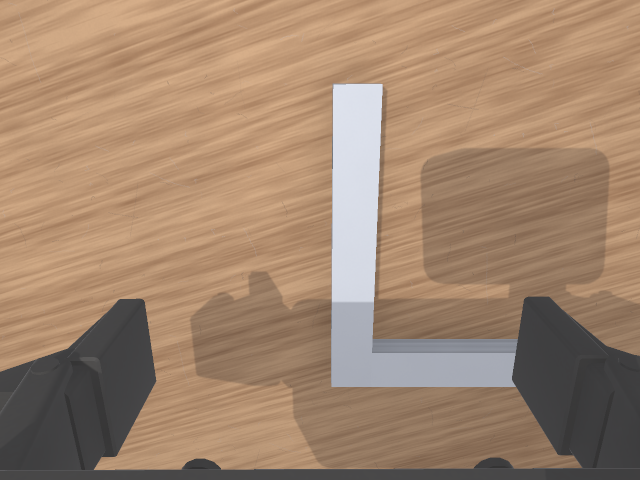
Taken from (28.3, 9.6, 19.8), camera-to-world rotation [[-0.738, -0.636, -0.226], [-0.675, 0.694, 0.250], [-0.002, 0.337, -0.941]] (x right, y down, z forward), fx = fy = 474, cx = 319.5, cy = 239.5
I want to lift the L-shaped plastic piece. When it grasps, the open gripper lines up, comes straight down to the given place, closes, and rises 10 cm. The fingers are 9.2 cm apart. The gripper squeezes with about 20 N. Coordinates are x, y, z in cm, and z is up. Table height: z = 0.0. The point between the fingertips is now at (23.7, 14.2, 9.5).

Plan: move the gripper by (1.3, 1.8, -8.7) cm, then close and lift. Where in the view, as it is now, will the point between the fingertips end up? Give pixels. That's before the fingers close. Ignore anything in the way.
(276, 240)

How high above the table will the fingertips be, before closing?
0.8 cm

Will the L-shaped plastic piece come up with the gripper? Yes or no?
Yes
